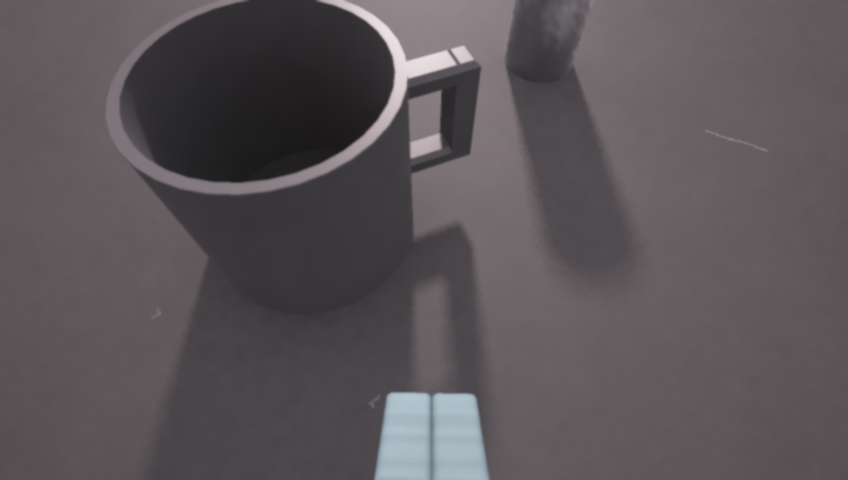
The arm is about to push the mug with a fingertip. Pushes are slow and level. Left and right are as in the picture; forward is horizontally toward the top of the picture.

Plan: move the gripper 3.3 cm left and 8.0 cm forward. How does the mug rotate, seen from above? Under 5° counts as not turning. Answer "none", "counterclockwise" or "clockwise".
none

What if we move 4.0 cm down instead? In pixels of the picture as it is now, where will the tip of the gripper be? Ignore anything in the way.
[428, 461]

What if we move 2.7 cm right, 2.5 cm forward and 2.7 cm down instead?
[521, 362]
